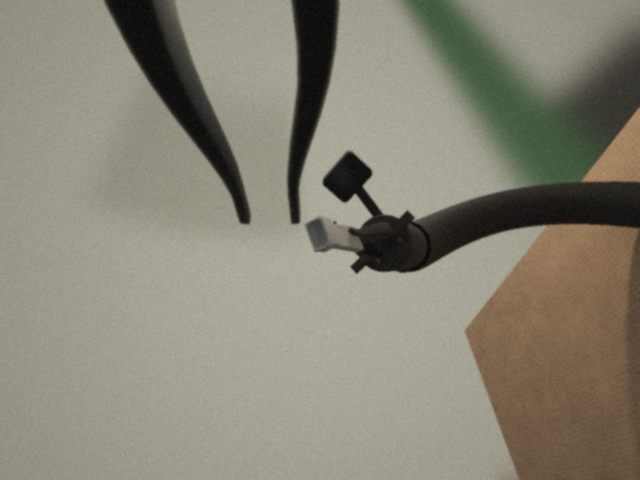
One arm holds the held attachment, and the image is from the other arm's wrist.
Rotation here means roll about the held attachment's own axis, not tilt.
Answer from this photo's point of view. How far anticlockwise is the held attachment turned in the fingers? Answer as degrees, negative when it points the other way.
-19.7
